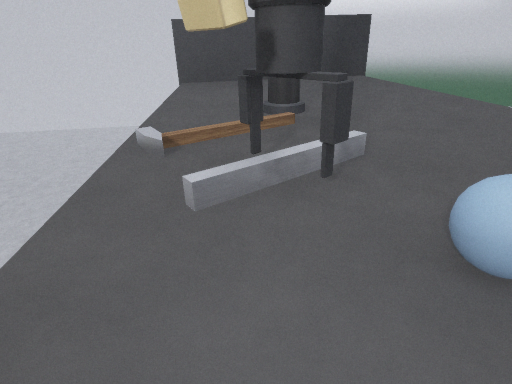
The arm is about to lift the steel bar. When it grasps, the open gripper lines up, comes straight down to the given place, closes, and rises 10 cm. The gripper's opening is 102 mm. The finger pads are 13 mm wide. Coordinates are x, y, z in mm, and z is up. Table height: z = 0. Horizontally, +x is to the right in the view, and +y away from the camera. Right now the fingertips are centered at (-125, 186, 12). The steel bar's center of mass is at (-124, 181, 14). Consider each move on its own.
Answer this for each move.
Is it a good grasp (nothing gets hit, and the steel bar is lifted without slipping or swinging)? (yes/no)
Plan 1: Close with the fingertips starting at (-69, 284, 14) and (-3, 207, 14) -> no
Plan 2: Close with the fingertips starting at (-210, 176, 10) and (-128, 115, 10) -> no
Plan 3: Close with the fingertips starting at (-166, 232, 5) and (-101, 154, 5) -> yes
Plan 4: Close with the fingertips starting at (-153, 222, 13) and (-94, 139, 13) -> yes
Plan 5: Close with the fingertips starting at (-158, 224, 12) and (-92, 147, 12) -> yes
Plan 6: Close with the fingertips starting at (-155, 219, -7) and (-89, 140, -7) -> no
